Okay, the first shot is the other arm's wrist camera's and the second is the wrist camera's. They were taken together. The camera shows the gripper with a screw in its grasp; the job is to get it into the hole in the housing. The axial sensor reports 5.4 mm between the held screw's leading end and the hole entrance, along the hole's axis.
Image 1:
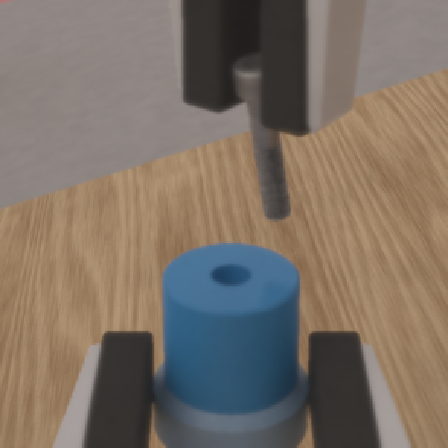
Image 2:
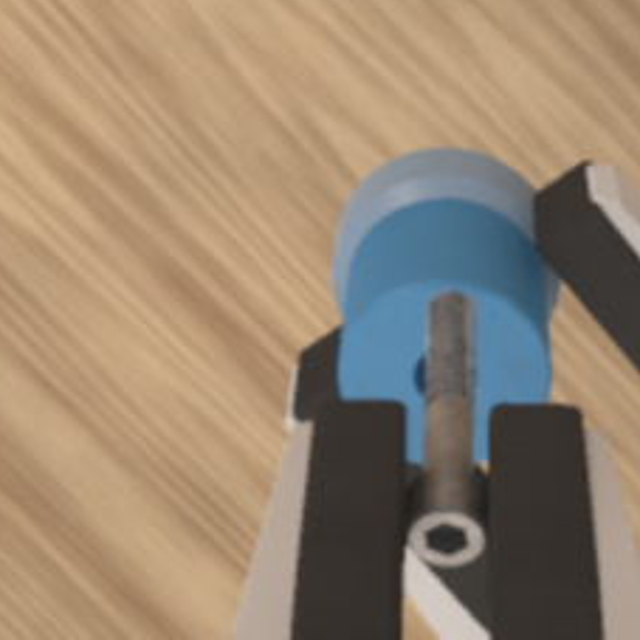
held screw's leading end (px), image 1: [277, 213]
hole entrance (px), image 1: [231, 274]
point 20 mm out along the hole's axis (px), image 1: [231, 137]
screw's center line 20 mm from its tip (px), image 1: [259, 89]
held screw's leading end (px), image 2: [452, 307]
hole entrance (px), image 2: [445, 376]
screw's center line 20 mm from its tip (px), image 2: [447, 495]
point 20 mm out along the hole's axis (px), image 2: [444, 520]
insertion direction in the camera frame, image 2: [0.04, -0.28, 0.96]
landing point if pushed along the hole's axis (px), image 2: [452, 274]
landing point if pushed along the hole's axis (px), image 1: [276, 247]
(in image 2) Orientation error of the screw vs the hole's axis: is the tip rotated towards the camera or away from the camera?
towards
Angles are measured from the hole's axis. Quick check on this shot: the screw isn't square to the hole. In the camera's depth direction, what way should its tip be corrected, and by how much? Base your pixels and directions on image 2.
Away from the camera, 12°
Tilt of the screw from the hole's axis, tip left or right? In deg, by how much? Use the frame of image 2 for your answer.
right, 1°
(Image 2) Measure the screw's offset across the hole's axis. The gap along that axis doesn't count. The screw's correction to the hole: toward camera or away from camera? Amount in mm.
Away from camera, 9.9 mm.
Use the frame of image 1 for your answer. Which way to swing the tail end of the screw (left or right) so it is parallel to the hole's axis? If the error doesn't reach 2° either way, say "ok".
right
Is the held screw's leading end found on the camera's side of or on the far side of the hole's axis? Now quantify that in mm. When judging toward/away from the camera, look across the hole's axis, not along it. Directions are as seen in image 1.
far side, 7.7 mm
